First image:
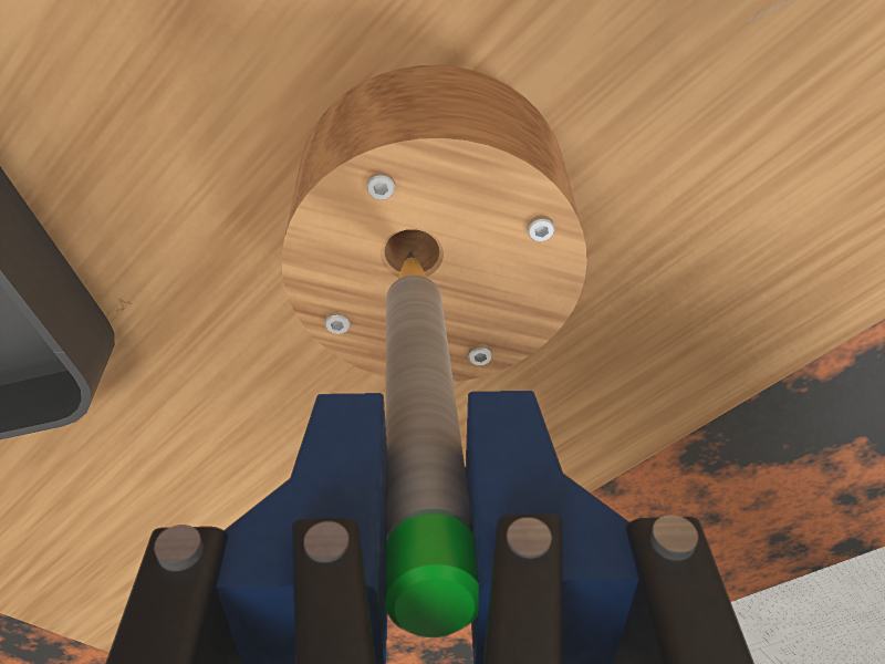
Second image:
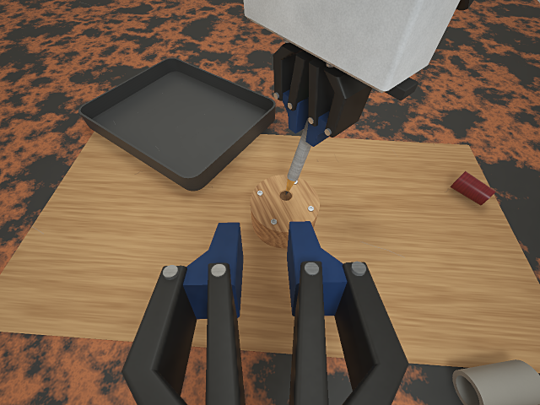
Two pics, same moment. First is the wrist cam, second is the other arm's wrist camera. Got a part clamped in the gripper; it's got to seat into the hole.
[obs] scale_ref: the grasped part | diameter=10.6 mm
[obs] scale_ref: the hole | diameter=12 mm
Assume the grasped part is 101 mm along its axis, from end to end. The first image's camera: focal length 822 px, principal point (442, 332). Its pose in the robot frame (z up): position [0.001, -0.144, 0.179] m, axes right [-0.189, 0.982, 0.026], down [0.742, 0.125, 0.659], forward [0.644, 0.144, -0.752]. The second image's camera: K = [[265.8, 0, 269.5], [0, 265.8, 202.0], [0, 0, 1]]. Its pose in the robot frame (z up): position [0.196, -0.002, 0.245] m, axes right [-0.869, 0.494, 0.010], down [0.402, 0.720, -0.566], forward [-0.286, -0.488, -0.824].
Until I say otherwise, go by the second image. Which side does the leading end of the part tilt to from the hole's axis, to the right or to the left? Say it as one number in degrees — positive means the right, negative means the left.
-11
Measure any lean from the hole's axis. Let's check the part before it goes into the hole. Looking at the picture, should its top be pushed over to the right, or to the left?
Left
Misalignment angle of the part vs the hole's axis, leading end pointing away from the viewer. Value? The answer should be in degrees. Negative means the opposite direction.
-9
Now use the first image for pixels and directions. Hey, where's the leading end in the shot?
(410, 254)
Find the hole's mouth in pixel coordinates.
(412, 254)
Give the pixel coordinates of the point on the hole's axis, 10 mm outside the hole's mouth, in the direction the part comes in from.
(411, 283)
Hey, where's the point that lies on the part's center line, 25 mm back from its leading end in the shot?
(414, 303)
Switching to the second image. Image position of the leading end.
(286, 194)
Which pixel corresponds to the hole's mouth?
(285, 195)
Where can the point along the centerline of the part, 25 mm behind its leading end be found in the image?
(293, 176)
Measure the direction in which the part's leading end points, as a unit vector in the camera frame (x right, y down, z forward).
[-0.21, 0.65, 0.73]
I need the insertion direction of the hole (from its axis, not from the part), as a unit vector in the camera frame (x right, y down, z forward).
[-0.01, 0.57, 0.82]
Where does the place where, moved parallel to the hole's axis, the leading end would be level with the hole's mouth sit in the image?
(286, 194)
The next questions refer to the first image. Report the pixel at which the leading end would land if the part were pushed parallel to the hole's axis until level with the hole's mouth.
(410, 253)
